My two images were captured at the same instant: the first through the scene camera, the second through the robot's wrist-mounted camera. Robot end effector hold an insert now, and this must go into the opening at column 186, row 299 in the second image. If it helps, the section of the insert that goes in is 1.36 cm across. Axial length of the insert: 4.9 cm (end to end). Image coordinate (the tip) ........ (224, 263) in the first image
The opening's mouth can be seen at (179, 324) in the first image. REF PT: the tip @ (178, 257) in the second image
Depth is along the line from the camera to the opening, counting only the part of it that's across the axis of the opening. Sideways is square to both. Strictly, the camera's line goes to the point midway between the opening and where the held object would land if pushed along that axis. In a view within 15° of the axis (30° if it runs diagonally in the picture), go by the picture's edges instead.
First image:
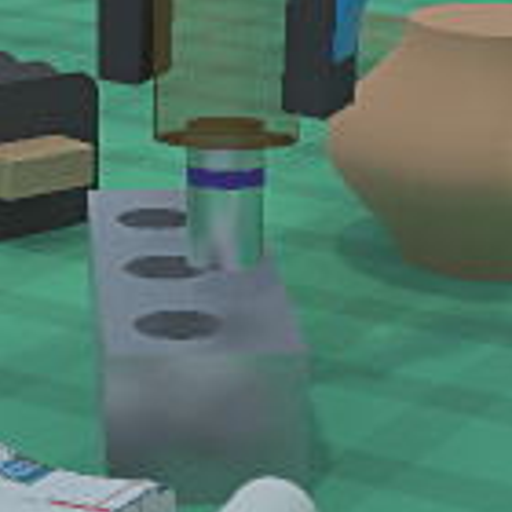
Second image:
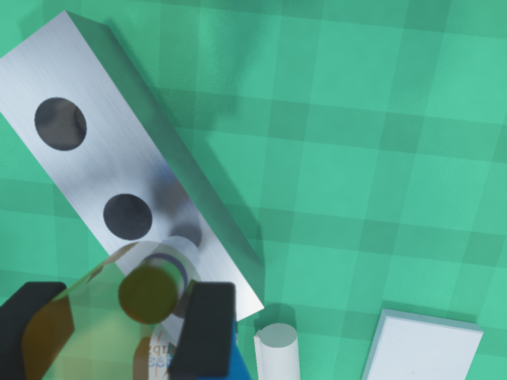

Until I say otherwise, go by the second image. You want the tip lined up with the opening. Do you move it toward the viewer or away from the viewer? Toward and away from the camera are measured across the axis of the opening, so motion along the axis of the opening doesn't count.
Away
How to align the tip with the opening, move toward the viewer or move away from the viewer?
Away
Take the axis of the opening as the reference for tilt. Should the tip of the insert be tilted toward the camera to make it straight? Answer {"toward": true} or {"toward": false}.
{"toward": true}
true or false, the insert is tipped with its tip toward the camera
false
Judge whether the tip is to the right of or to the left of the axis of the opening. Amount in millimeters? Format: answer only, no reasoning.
7.9 mm left
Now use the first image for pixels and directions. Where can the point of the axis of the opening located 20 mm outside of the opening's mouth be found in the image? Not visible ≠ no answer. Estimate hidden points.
(180, 211)
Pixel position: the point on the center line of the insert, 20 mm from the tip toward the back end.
(225, 151)
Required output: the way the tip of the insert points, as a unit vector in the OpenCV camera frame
[-0.03, 0.98, 0.20]
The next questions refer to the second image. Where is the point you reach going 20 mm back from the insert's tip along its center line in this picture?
(154, 287)
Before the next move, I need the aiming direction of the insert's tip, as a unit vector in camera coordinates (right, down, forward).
[0.09, -0.20, 0.98]
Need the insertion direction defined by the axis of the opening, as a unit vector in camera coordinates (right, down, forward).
[0.05, -0.28, 0.96]
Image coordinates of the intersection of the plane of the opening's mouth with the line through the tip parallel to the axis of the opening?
(183, 248)
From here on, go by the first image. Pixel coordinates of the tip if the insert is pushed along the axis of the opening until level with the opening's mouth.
(224, 295)
